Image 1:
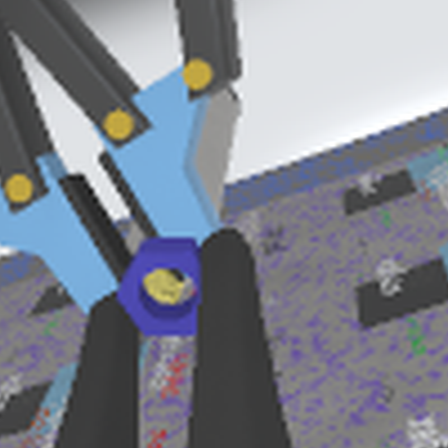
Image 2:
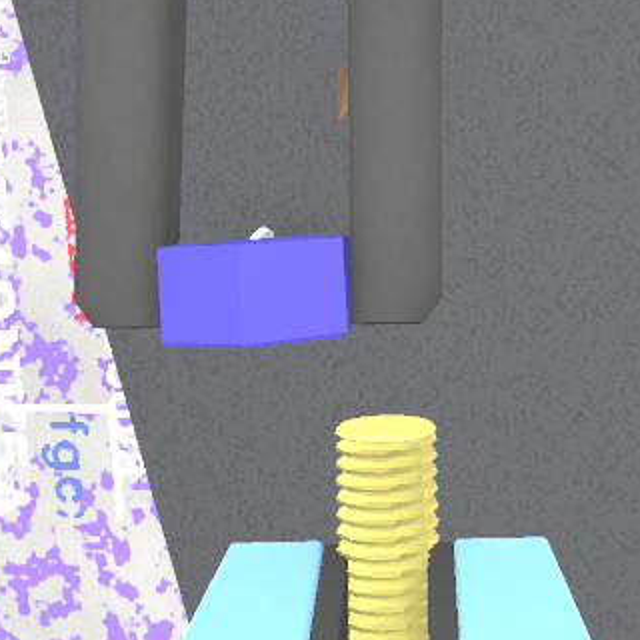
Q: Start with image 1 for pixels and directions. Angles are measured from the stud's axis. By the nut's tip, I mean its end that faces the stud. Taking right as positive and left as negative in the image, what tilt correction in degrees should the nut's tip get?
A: 1.5°

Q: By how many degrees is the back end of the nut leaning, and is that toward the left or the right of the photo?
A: 1.5°, toward the right.

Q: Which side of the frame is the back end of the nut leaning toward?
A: Right

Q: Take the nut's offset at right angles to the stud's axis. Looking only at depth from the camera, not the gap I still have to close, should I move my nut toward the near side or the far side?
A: Toward the far side.

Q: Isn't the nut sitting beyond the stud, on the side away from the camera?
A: No

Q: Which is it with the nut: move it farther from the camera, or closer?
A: Move it farther from the camera, 10 mm.

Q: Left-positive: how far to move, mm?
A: 2 mm

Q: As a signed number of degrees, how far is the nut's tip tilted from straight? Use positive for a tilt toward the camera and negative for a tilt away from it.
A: -1.7°

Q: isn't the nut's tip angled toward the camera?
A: no
